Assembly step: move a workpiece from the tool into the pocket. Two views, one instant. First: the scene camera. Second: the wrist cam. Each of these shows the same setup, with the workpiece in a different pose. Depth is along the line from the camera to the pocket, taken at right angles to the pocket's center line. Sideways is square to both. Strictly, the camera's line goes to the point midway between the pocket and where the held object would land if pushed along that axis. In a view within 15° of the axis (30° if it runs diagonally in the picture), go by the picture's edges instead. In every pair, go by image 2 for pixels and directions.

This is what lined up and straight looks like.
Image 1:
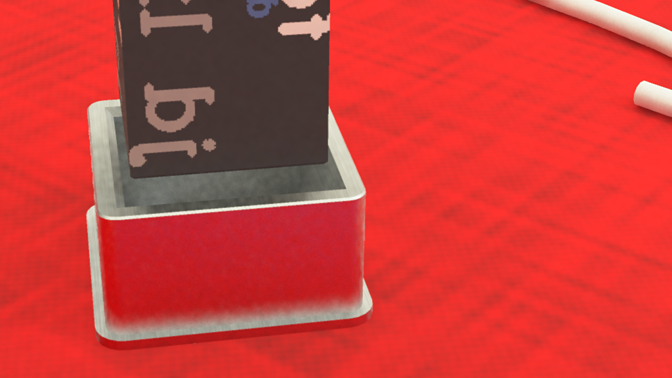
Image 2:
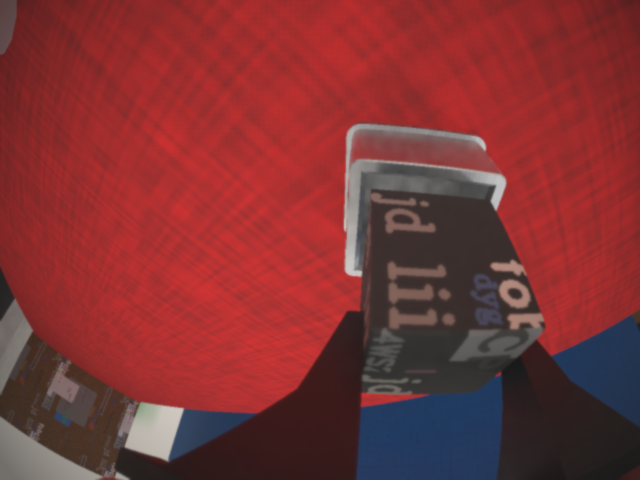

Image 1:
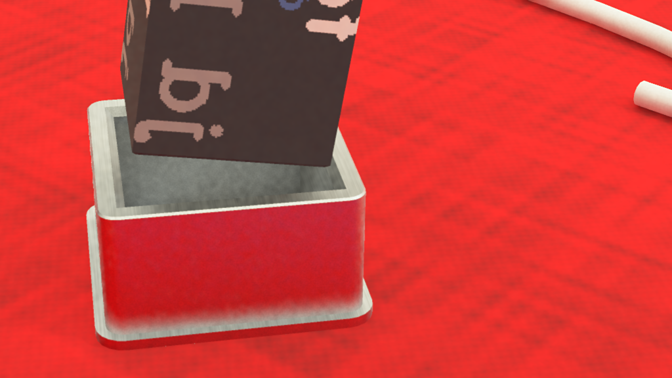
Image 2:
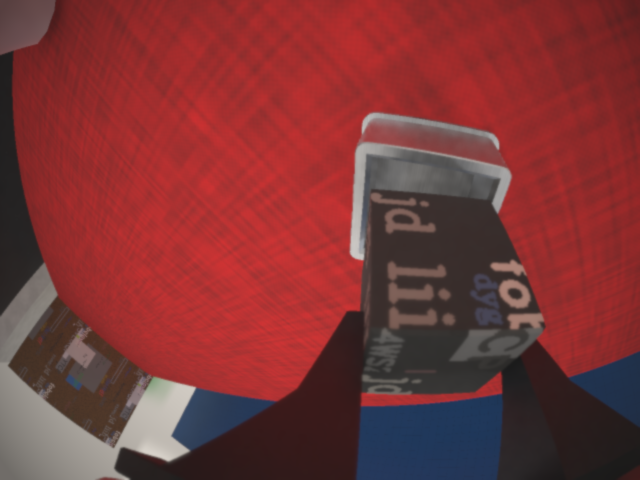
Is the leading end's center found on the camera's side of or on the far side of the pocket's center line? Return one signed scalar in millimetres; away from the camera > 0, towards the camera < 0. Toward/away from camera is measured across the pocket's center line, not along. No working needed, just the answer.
2.6
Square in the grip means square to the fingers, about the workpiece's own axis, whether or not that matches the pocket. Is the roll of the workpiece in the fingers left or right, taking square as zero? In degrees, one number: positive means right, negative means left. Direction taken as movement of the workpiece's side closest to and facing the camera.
0
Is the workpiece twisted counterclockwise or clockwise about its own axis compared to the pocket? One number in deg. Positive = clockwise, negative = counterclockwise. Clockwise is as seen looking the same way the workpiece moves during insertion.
0
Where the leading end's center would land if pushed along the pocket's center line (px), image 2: (421, 226)
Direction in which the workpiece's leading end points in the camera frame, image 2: [0.13, -0.66, 0.74]
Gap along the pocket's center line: 7.4 mm

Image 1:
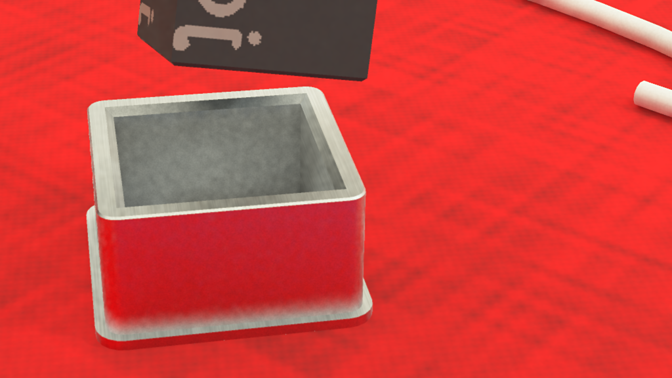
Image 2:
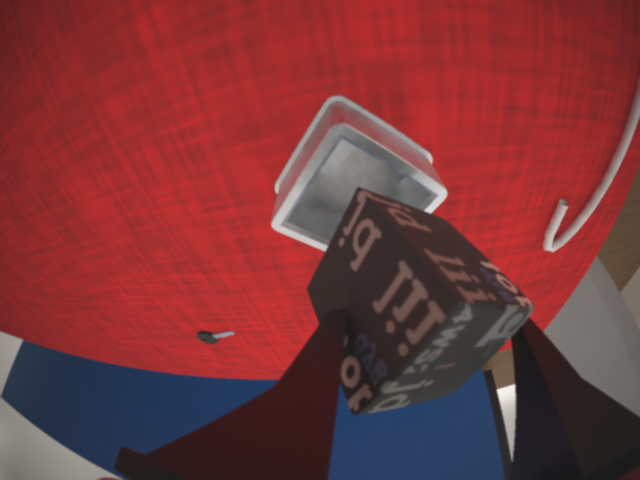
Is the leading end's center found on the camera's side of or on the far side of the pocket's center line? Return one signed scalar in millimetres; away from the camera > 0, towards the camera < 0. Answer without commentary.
4.1
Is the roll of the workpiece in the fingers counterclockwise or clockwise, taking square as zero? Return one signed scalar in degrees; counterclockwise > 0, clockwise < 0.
-24
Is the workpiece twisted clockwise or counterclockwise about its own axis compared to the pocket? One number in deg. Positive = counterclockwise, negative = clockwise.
5
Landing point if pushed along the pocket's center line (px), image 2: (371, 216)
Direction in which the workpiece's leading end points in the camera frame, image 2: [-0.27, -0.54, 0.80]
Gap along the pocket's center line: 18.8 mm

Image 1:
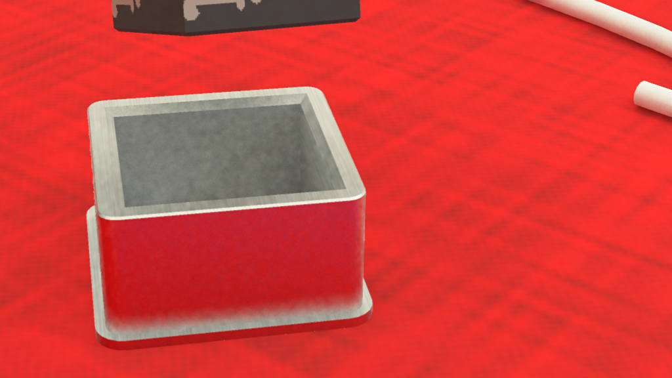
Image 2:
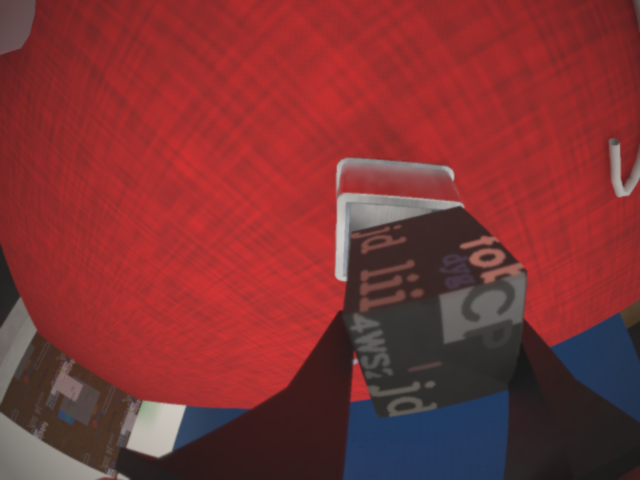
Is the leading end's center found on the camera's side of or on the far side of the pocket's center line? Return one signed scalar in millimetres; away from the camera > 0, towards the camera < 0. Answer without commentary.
-9.5
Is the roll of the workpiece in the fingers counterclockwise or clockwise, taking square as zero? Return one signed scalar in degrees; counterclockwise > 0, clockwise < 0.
19
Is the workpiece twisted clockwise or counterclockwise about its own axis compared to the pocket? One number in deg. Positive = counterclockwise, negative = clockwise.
19
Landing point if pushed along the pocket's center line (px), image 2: (410, 228)
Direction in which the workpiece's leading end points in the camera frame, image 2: [0.13, -0.37, 0.92]
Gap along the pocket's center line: 21.3 mm
